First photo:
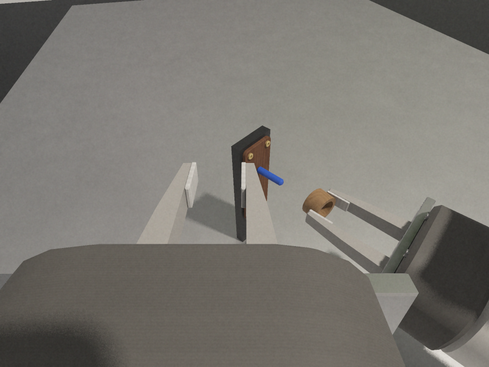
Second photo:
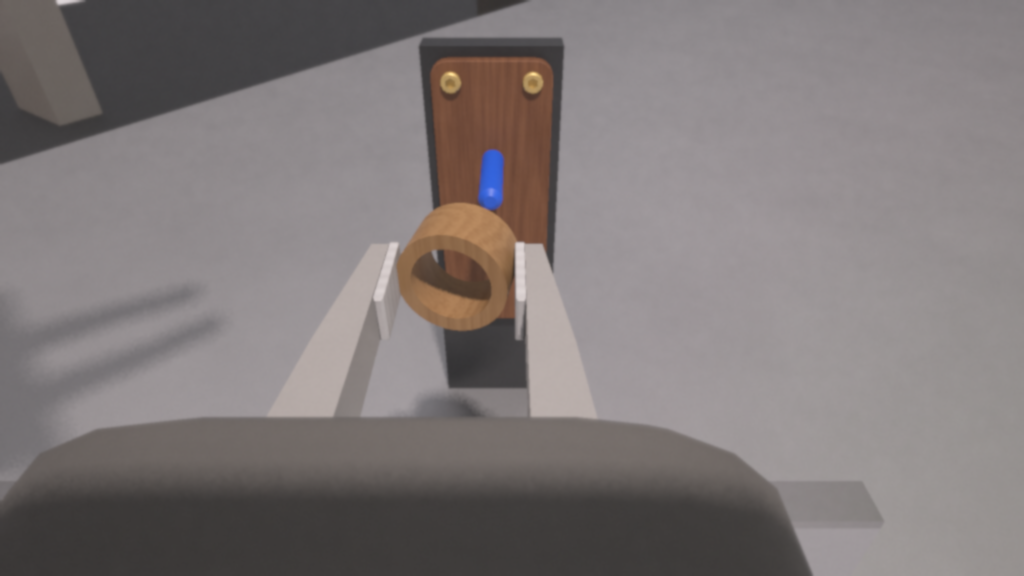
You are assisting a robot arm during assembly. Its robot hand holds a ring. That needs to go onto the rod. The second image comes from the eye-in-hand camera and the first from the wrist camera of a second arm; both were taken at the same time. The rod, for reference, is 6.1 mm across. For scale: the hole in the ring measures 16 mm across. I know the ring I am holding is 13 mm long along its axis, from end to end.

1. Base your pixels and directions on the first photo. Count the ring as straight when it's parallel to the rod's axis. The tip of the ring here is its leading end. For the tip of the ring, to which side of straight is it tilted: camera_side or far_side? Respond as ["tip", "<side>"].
["tip", "far_side"]
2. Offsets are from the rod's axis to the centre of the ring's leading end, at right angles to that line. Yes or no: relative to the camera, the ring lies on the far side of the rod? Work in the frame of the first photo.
No
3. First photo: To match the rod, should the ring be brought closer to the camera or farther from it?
Farther
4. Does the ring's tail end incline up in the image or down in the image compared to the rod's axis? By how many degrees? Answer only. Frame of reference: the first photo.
down, 8 degrees
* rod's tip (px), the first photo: (282, 183)
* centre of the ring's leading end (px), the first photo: (312, 199)
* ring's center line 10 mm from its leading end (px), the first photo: (322, 207)
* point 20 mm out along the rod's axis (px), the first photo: (302, 194)
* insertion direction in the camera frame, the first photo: [-0.74, -0.47, 0.48]
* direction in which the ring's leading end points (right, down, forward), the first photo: [-0.60, -0.55, 0.58]
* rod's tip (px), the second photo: (490, 201)
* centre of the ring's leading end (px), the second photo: (467, 250)
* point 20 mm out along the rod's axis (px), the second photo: (487, 243)
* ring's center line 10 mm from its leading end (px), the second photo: (454, 276)
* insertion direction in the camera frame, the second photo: [0.00, -0.59, 0.81]
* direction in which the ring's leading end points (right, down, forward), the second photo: [0.19, -0.57, 0.80]
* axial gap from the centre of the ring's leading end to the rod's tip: 30.8 mm
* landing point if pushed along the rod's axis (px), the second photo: (475, 183)
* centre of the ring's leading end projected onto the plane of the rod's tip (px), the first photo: (280, 181)
